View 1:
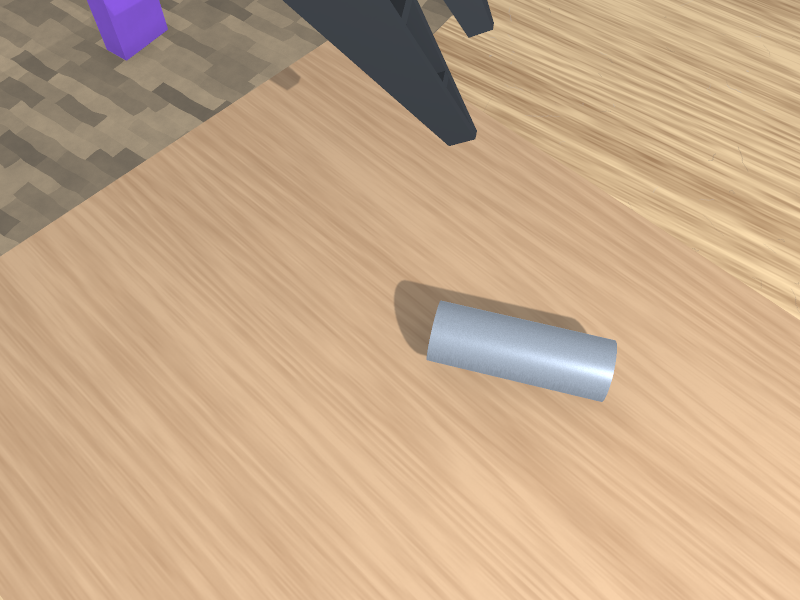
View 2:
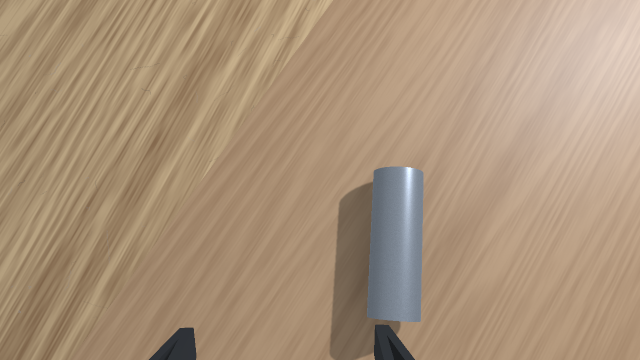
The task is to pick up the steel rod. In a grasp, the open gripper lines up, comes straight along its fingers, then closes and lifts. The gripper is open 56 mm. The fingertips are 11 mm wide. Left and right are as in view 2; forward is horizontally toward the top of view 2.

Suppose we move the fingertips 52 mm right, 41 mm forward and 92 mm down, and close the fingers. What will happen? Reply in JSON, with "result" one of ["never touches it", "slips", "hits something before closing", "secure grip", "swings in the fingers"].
{"result": "slips"}

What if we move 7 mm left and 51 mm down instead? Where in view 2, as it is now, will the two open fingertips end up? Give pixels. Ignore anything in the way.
(210, 327) and (342, 325)

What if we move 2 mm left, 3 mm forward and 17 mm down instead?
(203, 326) and (362, 323)
